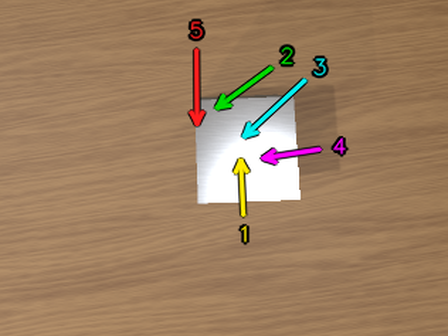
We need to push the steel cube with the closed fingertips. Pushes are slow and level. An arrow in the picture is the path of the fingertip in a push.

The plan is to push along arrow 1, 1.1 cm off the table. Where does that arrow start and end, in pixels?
From (243, 214) to (240, 160)

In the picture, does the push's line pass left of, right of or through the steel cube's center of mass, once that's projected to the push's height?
Through it

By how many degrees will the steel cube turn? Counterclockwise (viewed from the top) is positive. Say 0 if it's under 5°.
0
